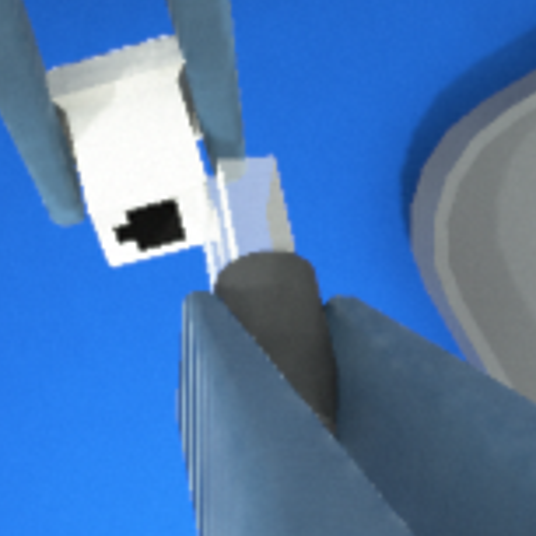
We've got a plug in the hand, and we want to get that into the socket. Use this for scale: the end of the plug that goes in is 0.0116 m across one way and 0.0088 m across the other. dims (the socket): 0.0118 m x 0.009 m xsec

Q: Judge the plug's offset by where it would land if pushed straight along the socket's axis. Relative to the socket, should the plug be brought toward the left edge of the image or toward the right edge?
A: It should be brought toward the left edge.
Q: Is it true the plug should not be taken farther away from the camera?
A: No
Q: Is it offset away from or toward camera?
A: Toward
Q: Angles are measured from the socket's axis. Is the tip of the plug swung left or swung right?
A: It's swung right.
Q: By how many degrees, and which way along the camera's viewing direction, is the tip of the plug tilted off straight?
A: 7° away from the camera
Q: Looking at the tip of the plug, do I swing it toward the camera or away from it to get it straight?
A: Toward
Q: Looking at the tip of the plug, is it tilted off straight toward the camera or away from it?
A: Away
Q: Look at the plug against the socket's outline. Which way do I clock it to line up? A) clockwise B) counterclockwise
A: B
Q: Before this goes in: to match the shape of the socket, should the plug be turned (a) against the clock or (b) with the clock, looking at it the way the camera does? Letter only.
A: a
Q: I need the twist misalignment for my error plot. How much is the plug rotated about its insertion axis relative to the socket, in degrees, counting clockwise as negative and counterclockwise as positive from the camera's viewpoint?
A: -11°
